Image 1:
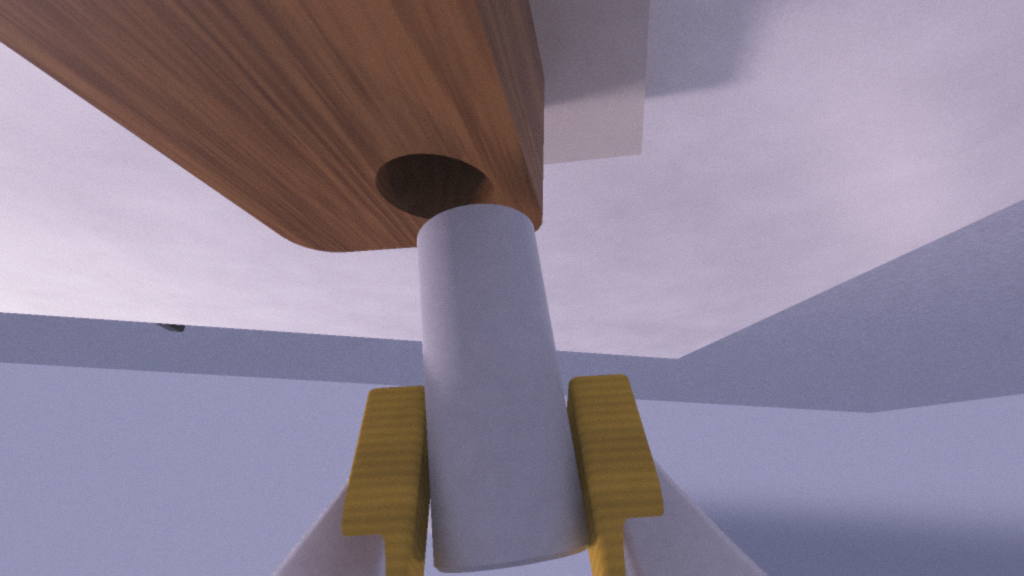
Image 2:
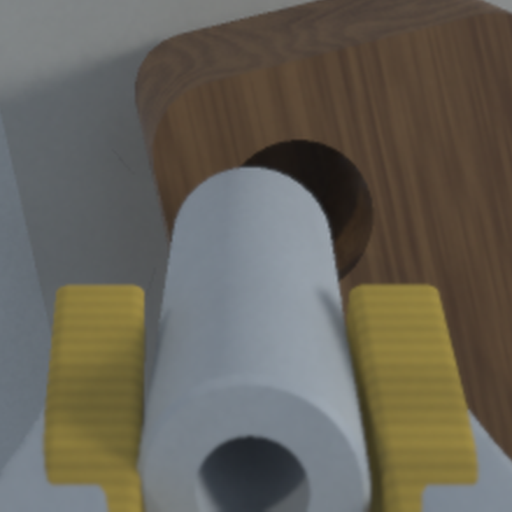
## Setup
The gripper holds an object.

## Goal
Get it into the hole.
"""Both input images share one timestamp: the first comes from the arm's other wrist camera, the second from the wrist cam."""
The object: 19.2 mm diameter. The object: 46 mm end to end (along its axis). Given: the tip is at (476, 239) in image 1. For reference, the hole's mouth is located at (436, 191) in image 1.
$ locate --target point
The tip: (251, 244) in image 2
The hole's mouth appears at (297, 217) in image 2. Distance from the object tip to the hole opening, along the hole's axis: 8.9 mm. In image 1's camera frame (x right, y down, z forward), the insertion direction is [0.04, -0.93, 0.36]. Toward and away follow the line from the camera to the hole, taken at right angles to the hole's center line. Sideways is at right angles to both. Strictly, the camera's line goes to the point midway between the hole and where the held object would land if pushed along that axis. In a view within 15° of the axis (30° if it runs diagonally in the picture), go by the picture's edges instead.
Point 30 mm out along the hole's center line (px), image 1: (416, 364)
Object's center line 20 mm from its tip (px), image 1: (490, 355)
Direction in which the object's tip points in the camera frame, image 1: [-0.13, -0.90, 0.43]
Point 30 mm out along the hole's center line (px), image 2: (357, 317)
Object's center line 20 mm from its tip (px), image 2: (251, 328)
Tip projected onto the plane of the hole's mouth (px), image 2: (239, 219)
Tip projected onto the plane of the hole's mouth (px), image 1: (479, 192)

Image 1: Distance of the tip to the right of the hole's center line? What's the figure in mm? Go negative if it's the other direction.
7.4

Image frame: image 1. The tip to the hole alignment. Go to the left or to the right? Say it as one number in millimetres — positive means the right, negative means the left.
-7.4

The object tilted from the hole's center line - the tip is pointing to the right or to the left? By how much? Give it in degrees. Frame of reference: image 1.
9° left

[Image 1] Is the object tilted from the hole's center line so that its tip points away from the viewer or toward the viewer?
Away

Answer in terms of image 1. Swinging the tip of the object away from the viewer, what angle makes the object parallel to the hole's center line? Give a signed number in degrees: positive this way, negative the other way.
-6
